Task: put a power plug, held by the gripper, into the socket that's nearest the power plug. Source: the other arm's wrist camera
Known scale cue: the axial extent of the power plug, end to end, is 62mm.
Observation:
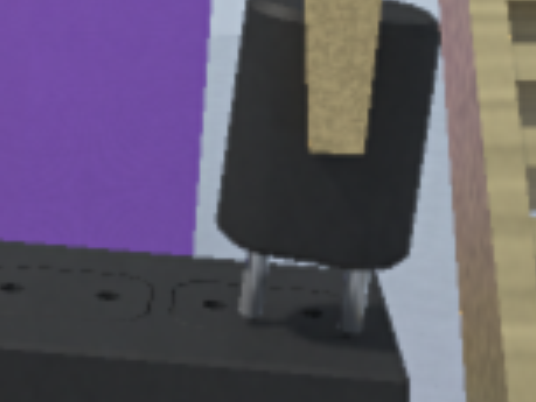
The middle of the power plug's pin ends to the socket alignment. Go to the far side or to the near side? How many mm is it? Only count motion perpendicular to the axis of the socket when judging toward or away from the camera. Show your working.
Lower end at (299,323), socket at (263,308)
Gap along the axis ≈ 0.9 mm
Pushed straight in, it lands at (299,328)
Its miss has a component of 15.3 px to the near side
Scale that way ≈ 1.7 px/mm
Offset = 15.3 / 1.7 = 9.0 mm
=> 9.0 mm to the far side
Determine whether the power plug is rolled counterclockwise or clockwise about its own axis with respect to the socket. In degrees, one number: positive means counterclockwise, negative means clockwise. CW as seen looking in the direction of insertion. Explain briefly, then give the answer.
Across its lower end, its midline runs from (239,313) to (360,332)
Matched to the socket, that would run from (239,314) to (360,331)
So it's rolled about 2° clockwise
=> -2
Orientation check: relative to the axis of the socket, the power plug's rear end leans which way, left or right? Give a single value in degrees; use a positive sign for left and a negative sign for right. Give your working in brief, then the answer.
Lower end at (299,323)
30 mm back along its center line: (321,170)
If it were straight, that would be at (311,164)
The difference has a component of 10.5 px right
At about 5.33 px/mm, that's 10.5 / 5.33 = 2.0 mm
Its rear end leans asin(2.0 / 30) = 4° that way, so its lower end points left
=> -4
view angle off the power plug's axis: 67 deg
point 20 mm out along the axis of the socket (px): (270,206)
